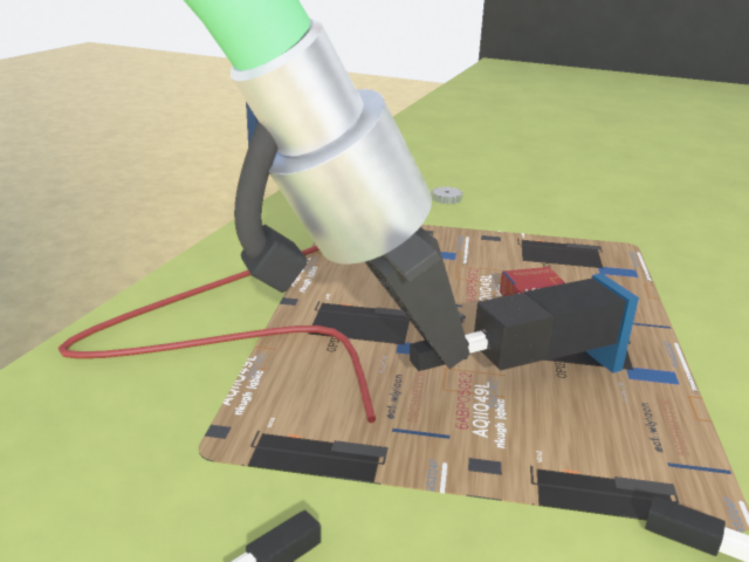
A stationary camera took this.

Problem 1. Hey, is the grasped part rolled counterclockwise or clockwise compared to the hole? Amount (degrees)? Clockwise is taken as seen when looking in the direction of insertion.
Unclear from this view: probably between 16 degrees clockwise and 16 degrees counterclockwise. I'd look again from closer, or from another side.

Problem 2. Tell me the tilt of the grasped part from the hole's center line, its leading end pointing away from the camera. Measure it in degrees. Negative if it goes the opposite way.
-1

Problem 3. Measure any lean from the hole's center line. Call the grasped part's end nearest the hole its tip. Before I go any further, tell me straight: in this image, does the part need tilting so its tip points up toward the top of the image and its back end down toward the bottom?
No

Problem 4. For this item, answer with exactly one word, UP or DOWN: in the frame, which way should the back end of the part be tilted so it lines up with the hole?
UP

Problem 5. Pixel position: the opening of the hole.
(484, 339)

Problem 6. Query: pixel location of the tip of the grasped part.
(482, 339)

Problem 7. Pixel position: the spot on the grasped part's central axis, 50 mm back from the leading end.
(416, 357)

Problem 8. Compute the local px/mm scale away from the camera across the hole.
0.7

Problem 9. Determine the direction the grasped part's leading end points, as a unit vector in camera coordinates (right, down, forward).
[0.92, -0.20, 0.35]

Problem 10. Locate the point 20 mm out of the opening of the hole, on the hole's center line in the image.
(459, 345)

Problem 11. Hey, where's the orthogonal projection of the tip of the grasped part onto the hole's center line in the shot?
(483, 339)

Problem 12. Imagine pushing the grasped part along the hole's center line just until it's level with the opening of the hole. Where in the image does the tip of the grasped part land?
(484, 339)
